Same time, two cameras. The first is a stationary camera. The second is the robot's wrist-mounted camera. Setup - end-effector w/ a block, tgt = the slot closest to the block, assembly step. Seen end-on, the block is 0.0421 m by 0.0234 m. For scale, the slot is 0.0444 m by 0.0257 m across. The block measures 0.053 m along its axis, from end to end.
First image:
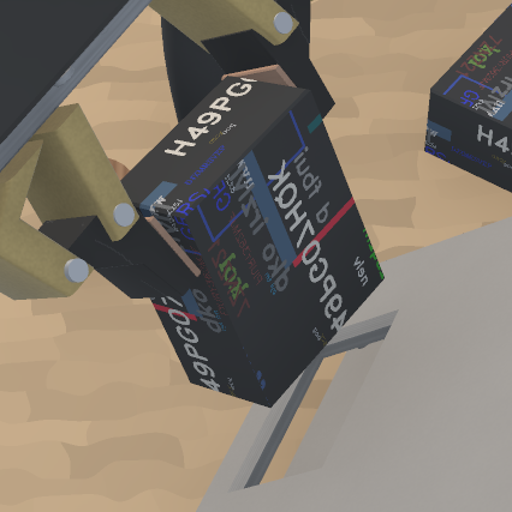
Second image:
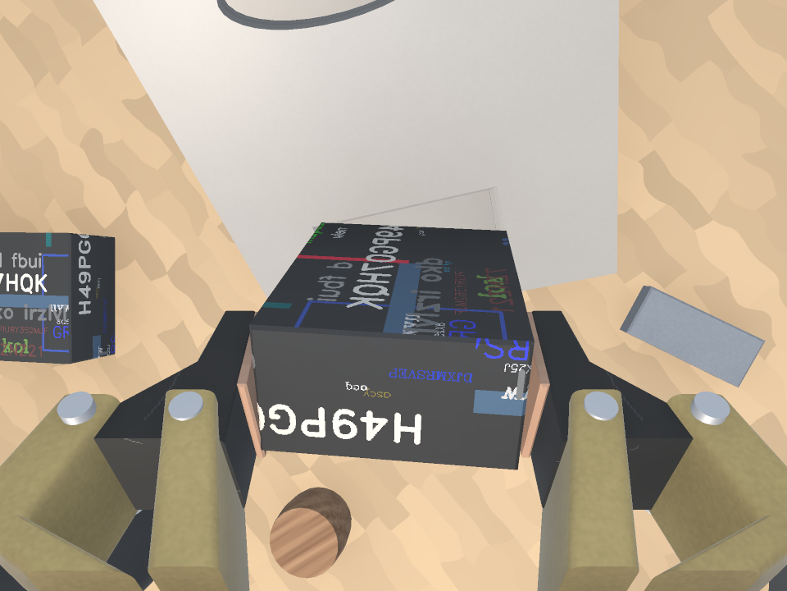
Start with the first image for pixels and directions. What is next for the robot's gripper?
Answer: Tilt the block's tail end 15° left and 16° farther from the camera, pivoting on its leading end. Twist it 15° counterclockwise, as seen from its tail end. Move the block 6 mm left and 8 mm farther from the camera. Then push it straight in.
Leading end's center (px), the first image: (289, 332)
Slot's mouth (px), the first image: (314, 400)
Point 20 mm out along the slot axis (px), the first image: (258, 339)
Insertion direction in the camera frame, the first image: [0.63, 0.71, 0.32]
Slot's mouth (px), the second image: (415, 250)
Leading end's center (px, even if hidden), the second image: (411, 273)
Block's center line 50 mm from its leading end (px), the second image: (389, 390)
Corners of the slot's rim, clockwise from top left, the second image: (322, 231), (490, 194), (503, 268), (351, 298)
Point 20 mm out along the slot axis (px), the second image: (418, 302)
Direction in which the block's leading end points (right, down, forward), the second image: [0.10, -0.41, 0.91]
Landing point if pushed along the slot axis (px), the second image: (408, 222)
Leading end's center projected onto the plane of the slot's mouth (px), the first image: (343, 392)

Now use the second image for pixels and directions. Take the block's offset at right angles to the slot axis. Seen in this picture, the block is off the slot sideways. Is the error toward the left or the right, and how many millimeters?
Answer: Toward the left, 1 mm

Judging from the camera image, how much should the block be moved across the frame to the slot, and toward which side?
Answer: 1 mm toward the right

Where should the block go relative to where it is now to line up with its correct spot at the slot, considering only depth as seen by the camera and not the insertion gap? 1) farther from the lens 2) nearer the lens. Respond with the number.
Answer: 1
